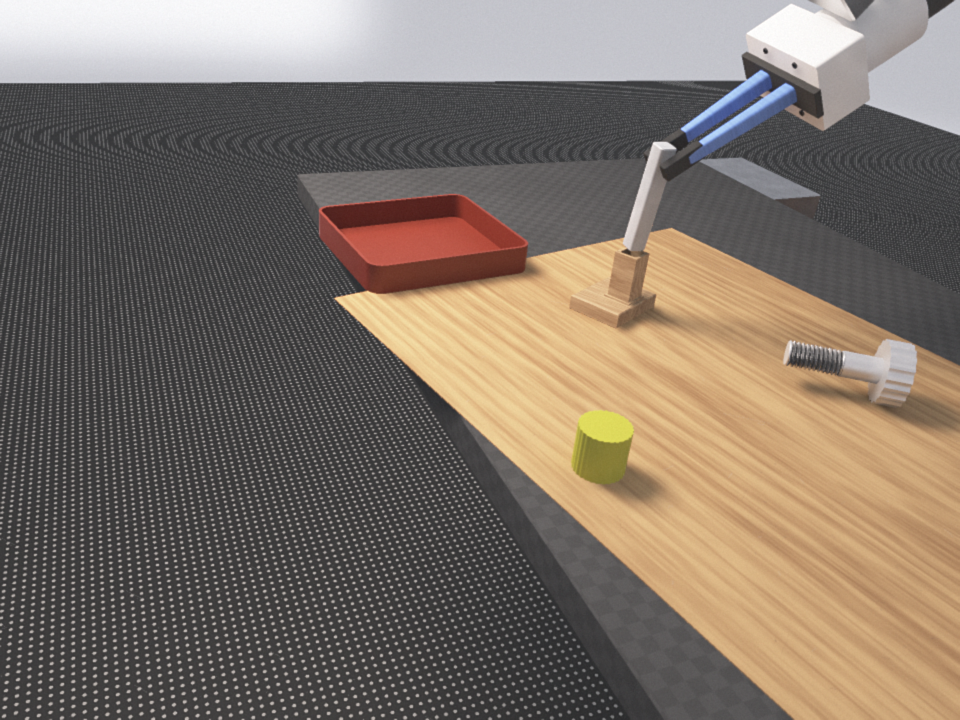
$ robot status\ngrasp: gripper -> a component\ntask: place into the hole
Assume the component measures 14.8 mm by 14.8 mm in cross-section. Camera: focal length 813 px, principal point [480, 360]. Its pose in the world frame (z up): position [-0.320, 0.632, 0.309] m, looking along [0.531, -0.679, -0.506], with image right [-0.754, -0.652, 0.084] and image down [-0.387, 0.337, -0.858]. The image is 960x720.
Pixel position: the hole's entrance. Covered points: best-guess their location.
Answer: [632, 252]
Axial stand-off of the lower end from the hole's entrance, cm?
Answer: 0.45 cm
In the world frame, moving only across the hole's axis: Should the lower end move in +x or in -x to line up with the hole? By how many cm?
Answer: -x, 0.01 cm
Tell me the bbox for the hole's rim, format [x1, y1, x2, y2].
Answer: [619, 247, 645, 257]
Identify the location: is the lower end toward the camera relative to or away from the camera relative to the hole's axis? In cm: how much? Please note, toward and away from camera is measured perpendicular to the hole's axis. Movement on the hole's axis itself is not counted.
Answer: Unclear from this view: somewhere between 0.70 cm toward and 0.30 cm away. A closer look or another angle would help.
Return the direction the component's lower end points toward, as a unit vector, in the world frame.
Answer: [0.12, -0.01, -0.99]
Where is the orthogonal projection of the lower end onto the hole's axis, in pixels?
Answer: [633, 247]
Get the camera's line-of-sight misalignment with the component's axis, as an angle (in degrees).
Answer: 65°
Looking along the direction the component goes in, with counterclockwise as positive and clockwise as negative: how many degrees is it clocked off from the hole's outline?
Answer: -26°
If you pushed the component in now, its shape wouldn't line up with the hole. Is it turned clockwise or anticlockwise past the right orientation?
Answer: It's turned clockwise past it.
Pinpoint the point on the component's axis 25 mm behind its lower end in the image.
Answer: [641, 220]
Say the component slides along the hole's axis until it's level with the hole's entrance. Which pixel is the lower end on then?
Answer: [632, 252]
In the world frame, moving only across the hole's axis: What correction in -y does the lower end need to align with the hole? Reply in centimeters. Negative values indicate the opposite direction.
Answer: -0.01
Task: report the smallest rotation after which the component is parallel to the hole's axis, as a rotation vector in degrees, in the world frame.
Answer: [1, 7, 0]
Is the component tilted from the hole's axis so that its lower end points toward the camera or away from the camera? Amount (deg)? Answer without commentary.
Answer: away, 4°
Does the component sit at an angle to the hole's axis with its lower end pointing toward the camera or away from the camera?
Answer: away
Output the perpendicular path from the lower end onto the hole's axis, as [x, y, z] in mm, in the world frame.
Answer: [-0.1, 0.1, 0.0]
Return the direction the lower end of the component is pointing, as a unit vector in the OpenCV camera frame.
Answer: [-0.17, 0.80, 0.57]
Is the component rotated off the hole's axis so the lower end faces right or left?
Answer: left
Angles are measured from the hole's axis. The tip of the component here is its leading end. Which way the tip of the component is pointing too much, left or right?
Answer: It points too much to the left.
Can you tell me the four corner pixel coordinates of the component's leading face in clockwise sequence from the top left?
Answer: [622, 243], [635, 243], [644, 250], [630, 251]
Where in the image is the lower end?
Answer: [633, 247]
